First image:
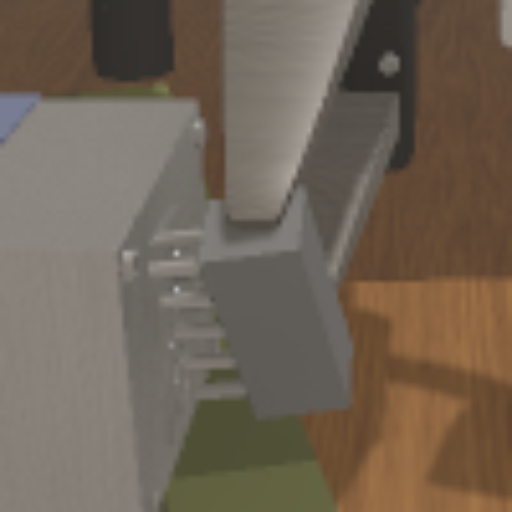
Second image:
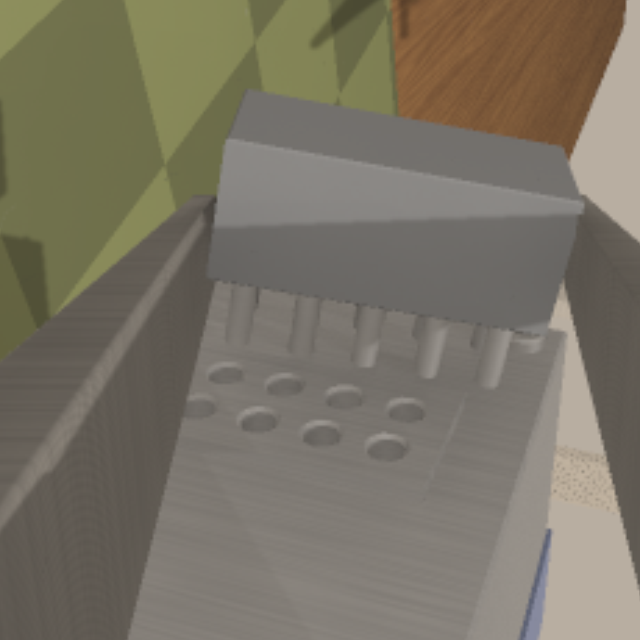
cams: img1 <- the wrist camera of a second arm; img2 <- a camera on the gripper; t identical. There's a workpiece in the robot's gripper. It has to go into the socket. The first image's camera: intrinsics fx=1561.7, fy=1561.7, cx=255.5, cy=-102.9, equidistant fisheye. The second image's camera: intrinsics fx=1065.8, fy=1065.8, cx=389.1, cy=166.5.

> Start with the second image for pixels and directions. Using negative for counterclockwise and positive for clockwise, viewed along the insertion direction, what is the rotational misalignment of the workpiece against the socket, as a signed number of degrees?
-17.3°

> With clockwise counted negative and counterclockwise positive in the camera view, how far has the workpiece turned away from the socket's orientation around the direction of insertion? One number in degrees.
+17.3°

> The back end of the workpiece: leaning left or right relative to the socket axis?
Right

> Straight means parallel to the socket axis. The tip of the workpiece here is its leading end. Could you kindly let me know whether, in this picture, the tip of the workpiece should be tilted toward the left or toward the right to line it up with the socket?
The tip should be tilted toward the right.

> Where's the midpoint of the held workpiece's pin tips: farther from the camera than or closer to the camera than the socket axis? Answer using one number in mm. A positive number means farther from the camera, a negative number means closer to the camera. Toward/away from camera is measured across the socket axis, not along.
+8.6

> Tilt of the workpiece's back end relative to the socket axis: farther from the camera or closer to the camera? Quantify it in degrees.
3.0° closer

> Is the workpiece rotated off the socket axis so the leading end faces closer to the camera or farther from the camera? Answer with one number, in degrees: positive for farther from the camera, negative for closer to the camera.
+3.0
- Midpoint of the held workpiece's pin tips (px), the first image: [178, 319]
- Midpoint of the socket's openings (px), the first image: [177, 325]
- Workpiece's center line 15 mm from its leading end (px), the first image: [255, 309]
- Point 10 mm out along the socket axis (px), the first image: [227, 327]
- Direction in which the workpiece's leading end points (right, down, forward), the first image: [-0.97, 0.18, 0.19]
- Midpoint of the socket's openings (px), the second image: [272, 401]
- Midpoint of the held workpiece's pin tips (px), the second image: [363, 342]
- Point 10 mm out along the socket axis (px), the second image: [271, 329]
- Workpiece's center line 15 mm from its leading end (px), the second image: [385, 242]
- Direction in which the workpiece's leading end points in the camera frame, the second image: [-0.19, 0.90, 0.39]
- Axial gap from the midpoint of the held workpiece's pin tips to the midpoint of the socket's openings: 3.1 mm
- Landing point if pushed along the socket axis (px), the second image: [363, 363]
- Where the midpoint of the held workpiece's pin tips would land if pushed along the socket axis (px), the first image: [161, 319]

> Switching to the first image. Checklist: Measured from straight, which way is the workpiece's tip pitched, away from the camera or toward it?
The tip is pitched 4.7° away from the camera.

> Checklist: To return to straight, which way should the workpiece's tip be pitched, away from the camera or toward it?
The tip should be pitched 4.7° toward the camera.
